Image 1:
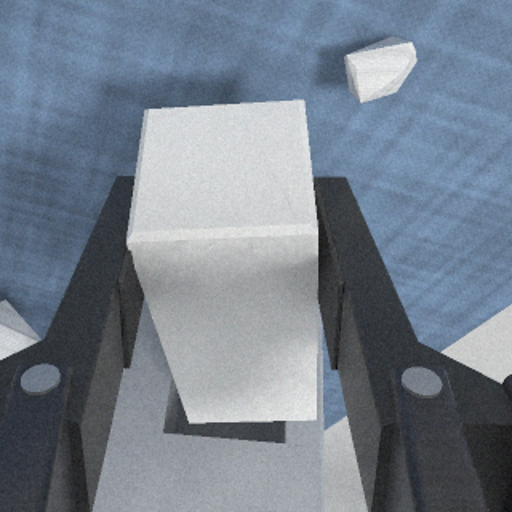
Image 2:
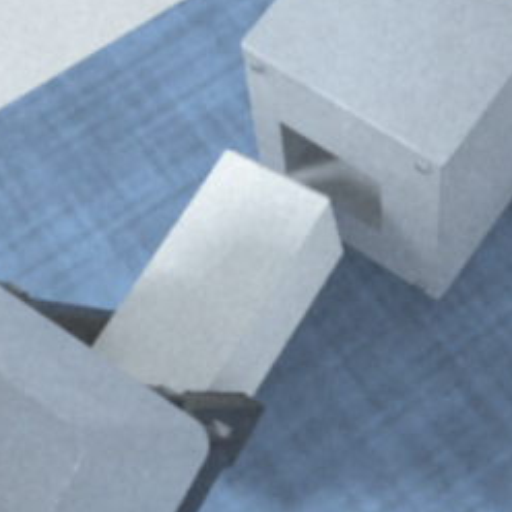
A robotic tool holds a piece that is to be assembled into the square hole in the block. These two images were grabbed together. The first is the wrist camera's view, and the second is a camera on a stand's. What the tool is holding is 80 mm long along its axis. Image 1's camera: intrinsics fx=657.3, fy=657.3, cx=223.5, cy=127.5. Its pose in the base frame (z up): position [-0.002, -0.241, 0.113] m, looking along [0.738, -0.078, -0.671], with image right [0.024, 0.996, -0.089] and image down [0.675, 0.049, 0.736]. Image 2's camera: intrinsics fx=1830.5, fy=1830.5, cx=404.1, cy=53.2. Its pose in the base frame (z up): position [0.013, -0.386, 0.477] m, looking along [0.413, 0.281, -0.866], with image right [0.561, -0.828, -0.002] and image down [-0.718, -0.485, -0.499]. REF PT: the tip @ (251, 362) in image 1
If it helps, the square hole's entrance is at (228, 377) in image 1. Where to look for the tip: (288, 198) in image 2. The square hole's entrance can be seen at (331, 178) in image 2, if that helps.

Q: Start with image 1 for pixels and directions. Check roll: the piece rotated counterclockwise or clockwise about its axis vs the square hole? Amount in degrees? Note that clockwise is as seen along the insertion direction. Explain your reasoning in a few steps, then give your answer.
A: Across its tip, its midline runs from (197, 364) to (306, 360)
Matched to the square hole, that would run from (197, 360) to (306, 365)
So it's rolled about 5° counterclockwise
Answer: 5° counterclockwise
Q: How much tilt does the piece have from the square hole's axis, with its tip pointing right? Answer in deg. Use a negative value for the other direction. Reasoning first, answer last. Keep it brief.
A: Tip at (251, 362)
50 mm back along its center line: (235, 255)
If it were straight, that would be at (253, 262)
The difference has a component of 17.2 px left
At about 4.83 px/mm, that's 17.2 / 4.83 = 3.6 mm
Its tail end leans asin(3.6 / 50) = 4° that way, so its tip points right
Answer: 4
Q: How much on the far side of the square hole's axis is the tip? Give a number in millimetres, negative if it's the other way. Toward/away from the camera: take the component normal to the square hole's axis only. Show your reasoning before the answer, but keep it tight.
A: Image 1: tip at (251, 362), square hole at (228, 377)
Image 2: tip at (288, 198), square hole at (331, 178)
Let g be the gap along the axis, d the offset away from image 1's camera, and s the offset to the right in image 1
s ≈ 6.1 mm
In image 1 it looks 3.4 mm out along the axis: 0.37 g + 0.93 d - 0.04 s = 3.4
In image 2 it looks 11.0 mm out along the axis: 0.94 g + 0.31 d + 0.13 s = 11.0
Solving: g = 11.0 mm, d = -0.5 mm
Answer: -0.5
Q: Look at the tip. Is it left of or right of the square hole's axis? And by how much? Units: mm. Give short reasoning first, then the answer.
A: Tip at (251, 362), square hole at (228, 377)
Gap along the axis ≈ 11.0 mm
Pushed straight in, it lands at (251, 378)
Its miss has a component of 22.4 px right
Scale that way ≈ 3.64 px/mm
Offset = 22.4 / 3.64 = 6.2 mm
Answer: 6.2 mm right
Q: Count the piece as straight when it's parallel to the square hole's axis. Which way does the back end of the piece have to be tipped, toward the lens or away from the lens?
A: Toward the lens
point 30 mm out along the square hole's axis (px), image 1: (226, 328)
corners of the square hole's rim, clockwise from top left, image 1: (179, 319), (288, 327), (285, 443), (162, 433)
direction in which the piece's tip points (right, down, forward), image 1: [0.10, 0.70, 0.71]
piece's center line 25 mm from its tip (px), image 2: (237, 276)
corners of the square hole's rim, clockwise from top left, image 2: (279, 120), (380, 182), (382, 234), (286, 175)
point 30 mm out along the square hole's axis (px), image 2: (264, 266)
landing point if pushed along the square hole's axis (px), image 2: (312, 167)
